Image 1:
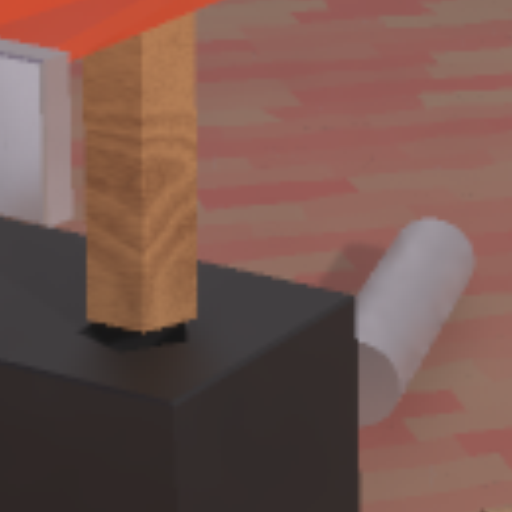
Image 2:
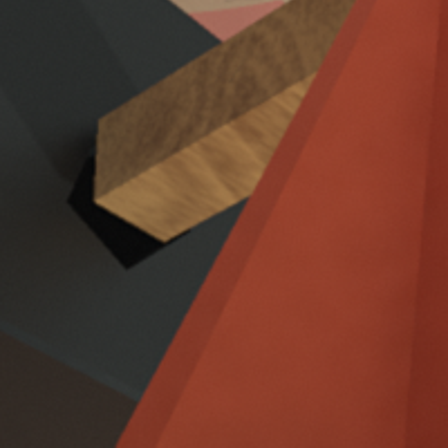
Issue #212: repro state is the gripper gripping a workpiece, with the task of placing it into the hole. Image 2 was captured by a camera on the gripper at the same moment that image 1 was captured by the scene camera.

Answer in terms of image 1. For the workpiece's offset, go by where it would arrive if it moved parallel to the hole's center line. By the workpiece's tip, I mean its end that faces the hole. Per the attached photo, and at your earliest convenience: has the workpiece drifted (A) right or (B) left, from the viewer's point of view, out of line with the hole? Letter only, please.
A
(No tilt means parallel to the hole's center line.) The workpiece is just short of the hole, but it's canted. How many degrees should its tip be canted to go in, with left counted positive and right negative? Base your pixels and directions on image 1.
-2°
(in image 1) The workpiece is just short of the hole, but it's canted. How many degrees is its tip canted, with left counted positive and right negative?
+2°
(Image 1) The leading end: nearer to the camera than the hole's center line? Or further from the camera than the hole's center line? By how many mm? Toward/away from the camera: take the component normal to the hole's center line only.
further, 2.3 mm
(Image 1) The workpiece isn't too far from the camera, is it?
Yes, it is.
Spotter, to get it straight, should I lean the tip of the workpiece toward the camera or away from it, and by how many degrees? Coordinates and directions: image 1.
Away from the camera, 2°
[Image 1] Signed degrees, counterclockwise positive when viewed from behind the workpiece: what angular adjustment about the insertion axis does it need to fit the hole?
-20
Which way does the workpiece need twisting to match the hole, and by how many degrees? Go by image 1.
Clockwise, 20°
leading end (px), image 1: (141, 312)
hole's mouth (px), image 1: (137, 329)
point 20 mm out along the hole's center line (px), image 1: (131, 217)
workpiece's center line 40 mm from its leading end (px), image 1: (138, 82)
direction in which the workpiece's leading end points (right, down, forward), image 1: [-0.07, 0.93, 0.37]
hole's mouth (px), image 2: (133, 194)
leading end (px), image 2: (146, 171)
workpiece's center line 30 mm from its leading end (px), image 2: (312, 75)
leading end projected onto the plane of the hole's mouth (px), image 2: (136, 177)
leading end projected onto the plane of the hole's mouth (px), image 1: (142, 324)
